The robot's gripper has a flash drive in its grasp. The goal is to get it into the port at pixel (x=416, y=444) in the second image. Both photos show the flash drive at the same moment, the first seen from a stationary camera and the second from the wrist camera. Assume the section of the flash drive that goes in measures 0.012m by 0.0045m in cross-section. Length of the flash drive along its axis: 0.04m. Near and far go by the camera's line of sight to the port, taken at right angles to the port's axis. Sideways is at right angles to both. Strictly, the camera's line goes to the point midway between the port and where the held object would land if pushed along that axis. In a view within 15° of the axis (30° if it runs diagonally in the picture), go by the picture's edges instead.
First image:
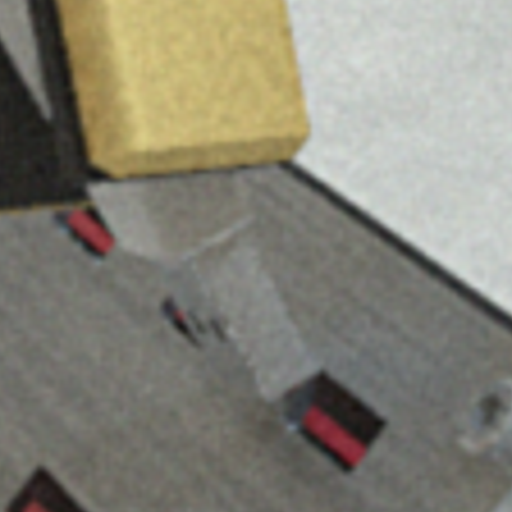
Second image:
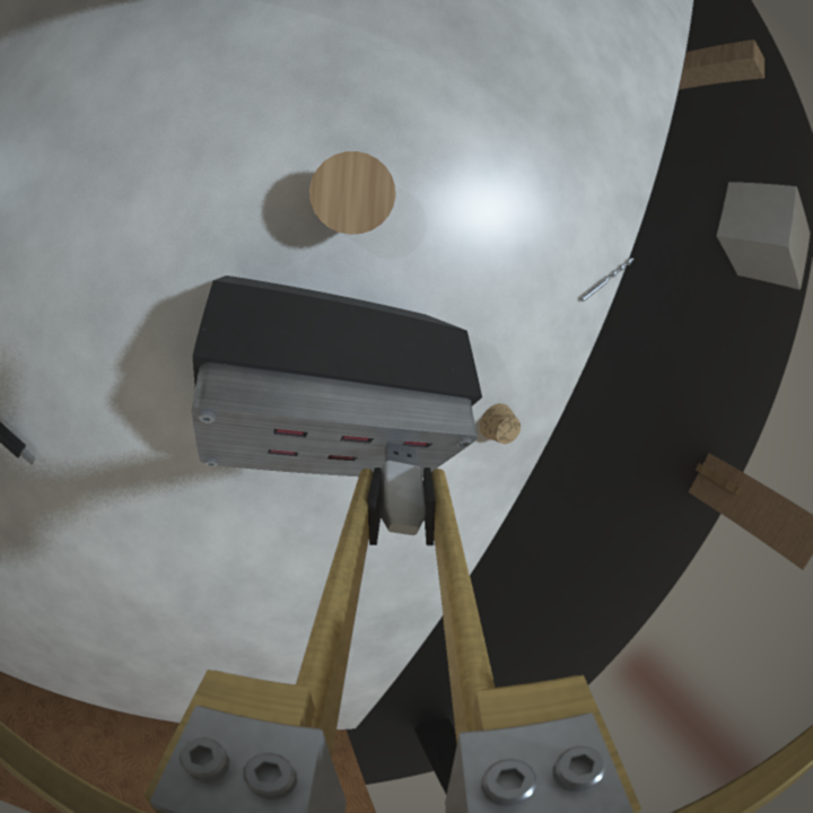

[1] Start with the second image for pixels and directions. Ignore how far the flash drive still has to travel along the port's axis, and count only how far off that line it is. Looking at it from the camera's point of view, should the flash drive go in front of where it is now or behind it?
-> behind

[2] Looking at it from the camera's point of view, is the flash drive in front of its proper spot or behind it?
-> front

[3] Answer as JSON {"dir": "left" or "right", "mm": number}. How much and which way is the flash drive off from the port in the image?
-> {"dir": "left", "mm": 6.7}

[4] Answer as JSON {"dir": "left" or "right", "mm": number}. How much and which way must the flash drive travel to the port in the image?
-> {"dir": "right", "mm": 6.7}

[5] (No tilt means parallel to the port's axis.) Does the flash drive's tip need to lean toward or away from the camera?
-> It needs to lean toward the camera.

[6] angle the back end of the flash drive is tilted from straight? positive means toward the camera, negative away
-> +27°

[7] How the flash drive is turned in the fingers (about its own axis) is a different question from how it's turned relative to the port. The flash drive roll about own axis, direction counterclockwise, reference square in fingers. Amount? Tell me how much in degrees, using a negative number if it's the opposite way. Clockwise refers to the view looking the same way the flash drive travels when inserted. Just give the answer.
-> -18

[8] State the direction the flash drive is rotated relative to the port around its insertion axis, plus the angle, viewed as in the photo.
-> counterclockwise, 5°

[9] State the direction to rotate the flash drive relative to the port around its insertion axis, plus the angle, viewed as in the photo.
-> clockwise, 5°

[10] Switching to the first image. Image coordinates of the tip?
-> (270, 378)

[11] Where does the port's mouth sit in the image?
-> (333, 420)

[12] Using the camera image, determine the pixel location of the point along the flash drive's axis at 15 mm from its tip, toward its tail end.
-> (169, 197)

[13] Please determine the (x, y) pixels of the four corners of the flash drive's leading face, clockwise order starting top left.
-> (220, 384), (270, 355), (322, 372), (271, 403)

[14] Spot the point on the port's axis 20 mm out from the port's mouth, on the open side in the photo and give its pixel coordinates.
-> (128, 266)

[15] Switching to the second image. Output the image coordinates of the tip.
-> (400, 448)

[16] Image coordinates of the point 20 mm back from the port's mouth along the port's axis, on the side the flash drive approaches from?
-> (422, 492)

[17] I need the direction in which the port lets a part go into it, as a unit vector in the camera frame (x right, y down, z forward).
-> [-0.10, -0.87, 0.48]

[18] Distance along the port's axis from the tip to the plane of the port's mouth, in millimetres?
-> 2.1 mm

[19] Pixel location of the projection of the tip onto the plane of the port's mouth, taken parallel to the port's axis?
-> (399, 443)

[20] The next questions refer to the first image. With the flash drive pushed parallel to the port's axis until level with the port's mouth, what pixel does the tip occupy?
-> (290, 393)
